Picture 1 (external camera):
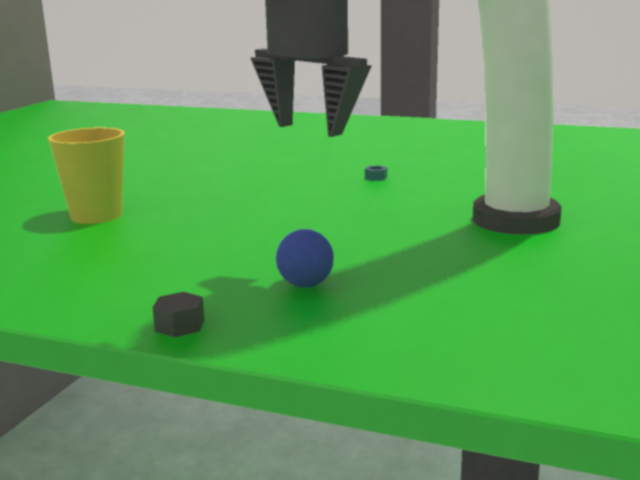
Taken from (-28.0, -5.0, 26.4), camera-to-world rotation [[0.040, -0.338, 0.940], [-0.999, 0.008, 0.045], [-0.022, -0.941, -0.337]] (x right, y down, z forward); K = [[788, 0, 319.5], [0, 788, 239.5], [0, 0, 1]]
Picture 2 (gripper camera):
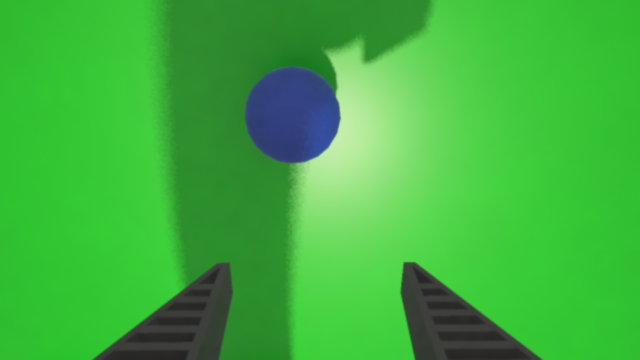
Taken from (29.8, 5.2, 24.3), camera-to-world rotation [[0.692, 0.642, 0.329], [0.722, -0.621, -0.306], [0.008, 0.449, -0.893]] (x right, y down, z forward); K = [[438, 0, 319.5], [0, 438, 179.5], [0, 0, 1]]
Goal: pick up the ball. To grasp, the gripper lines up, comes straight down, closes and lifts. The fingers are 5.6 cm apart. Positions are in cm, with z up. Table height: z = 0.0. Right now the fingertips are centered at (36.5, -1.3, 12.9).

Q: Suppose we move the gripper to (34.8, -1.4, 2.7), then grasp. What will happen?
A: It's held firmly, and lifts cleanly.
